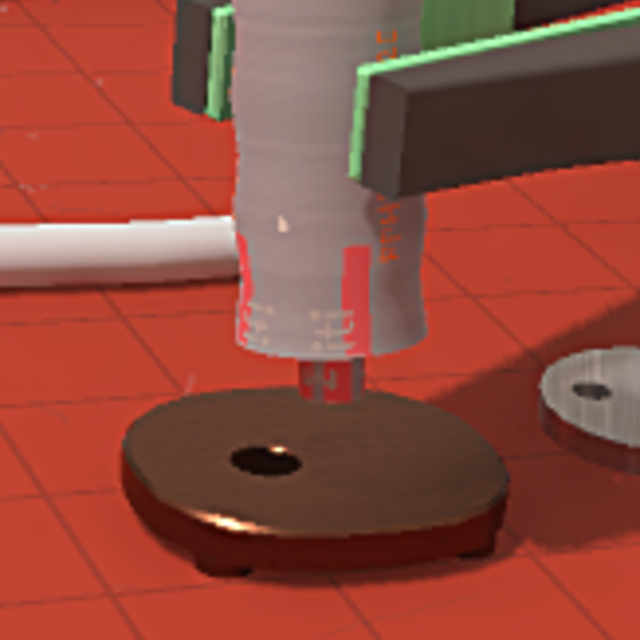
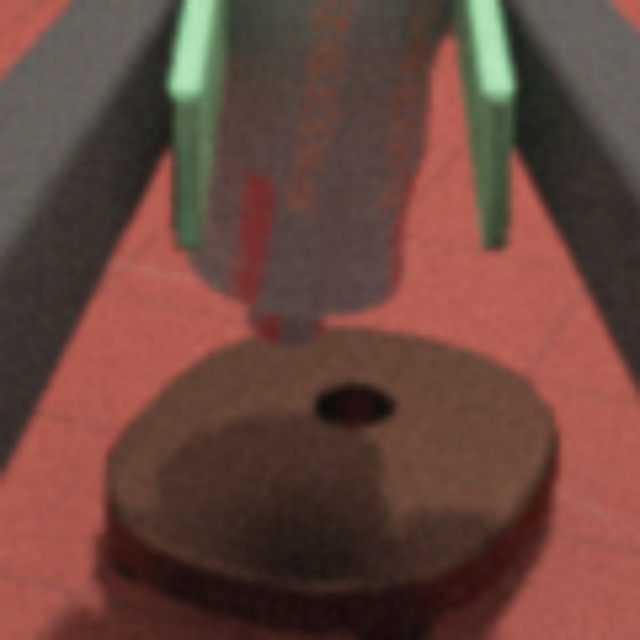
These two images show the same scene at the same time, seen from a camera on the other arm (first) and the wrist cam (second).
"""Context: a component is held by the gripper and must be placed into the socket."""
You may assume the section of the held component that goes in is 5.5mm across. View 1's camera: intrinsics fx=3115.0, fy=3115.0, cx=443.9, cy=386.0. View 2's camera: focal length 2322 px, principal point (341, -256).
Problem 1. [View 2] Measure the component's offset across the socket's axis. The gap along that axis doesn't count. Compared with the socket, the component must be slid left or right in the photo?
Right
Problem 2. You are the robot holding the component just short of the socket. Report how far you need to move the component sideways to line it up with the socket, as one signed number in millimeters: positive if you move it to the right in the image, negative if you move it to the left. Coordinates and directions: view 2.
+5 mm
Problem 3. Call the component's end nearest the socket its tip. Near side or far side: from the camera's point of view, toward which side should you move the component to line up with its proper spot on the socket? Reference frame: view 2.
Far side
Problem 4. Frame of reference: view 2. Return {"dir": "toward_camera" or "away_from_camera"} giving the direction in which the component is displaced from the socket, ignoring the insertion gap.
{"dir": "toward_camera"}
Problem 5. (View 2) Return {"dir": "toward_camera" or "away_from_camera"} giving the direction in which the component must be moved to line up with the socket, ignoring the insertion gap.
{"dir": "away_from_camera"}
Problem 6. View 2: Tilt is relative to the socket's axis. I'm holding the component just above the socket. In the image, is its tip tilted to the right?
No
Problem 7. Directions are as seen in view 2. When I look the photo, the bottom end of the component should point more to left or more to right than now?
right
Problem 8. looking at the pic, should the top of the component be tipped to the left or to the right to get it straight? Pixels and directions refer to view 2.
left
